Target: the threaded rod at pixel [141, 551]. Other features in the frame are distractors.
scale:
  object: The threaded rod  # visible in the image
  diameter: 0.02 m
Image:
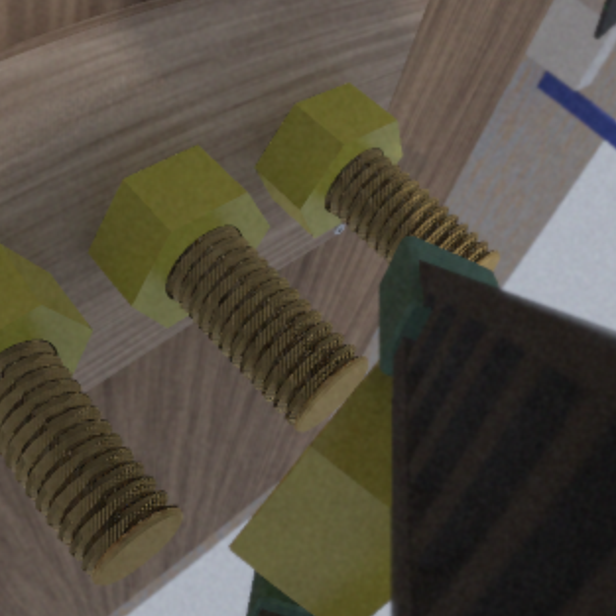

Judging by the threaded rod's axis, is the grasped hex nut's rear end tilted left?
No
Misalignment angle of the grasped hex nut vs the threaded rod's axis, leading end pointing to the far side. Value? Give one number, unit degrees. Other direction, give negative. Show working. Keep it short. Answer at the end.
If it were straight, the grasped hex nut would be seen about 80° from end-on
It's seen about 89° from end-on
Its rear end leans 89 - 80 = 9° to the far side, so its leading end points to the near side
So: -9
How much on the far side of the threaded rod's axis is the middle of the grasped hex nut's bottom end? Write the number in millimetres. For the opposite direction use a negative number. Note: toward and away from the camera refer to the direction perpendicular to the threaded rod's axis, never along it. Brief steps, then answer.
Leading end at x=319, y=435, threaded rod at x=141, y=551
Gap along the axis ≈ 10.5 mm
Pushed straight on, it lands at x=262, y=377
Its miss has a component of 50.4 px to the near side
Scale that way ≈ 1.79 px/mm
Offset = 50.4 / 1.79 = 28.2 mm
So: -28.2
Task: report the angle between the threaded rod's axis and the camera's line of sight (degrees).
77 deg
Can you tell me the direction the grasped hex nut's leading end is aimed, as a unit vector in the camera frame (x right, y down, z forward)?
[-0.78, -0.62, 0.05]
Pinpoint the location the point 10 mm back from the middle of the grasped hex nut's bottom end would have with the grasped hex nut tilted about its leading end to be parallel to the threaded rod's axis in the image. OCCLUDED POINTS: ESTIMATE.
x=376, y=492
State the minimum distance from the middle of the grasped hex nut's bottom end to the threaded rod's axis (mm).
41.1 mm
